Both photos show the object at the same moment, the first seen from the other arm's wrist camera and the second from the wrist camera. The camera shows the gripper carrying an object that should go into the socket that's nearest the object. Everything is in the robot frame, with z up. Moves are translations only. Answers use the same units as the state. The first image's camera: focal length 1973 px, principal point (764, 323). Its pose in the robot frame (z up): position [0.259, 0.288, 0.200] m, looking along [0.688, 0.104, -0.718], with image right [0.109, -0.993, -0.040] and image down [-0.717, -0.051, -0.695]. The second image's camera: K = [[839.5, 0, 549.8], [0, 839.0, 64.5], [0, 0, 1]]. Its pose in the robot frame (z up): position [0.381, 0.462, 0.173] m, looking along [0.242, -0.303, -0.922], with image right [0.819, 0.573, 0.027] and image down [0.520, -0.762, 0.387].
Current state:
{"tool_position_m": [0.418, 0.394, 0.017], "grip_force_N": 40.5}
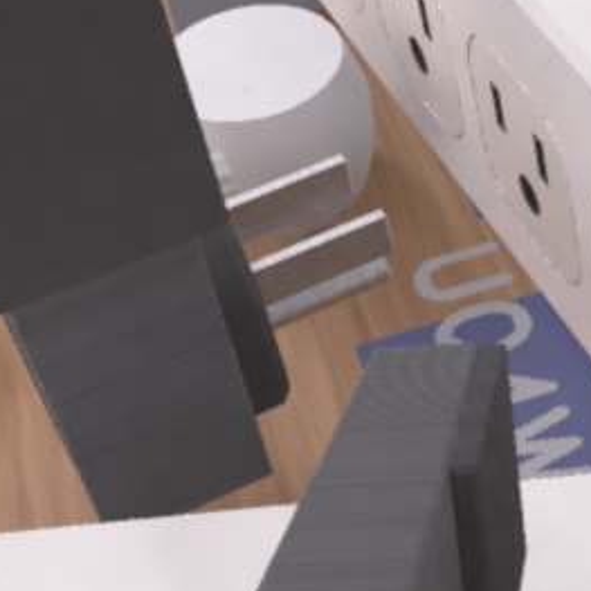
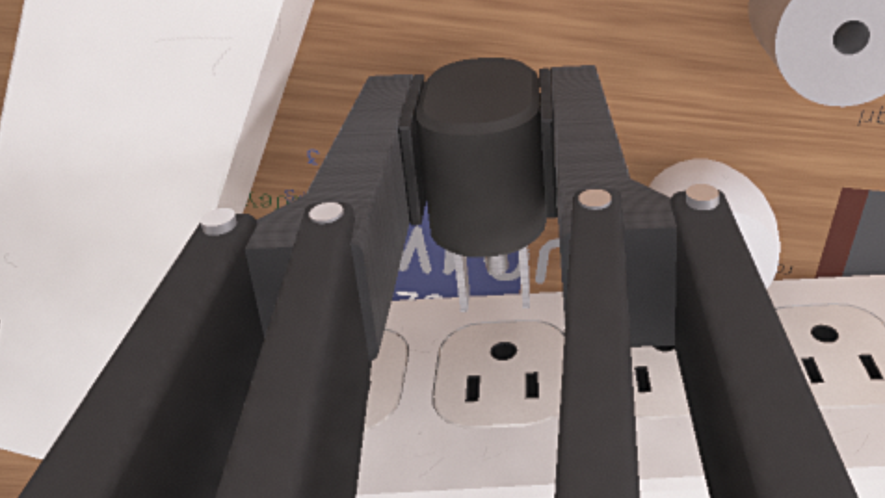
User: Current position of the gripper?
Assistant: [0.418, 0.394, 0.017]
